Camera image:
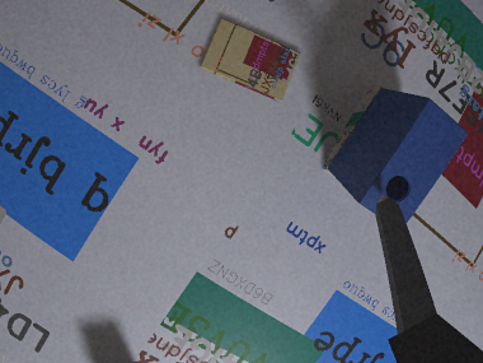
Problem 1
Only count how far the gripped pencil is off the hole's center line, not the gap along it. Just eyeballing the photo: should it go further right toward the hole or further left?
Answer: It should go further right.
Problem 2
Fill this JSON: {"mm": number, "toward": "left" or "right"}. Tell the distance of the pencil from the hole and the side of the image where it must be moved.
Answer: {"mm": 7.2, "toward": "right"}
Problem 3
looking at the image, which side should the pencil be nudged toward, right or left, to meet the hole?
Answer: right
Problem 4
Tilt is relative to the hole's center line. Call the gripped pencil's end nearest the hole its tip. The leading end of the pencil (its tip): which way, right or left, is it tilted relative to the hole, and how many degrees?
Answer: Right, 14.6°
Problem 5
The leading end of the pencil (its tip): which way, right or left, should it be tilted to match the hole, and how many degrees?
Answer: Left, 14.6°
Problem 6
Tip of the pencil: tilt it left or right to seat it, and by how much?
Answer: Left by 14.6°
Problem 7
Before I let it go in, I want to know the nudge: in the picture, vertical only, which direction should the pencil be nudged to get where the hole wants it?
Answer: Up
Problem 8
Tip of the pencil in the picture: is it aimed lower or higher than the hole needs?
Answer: higher
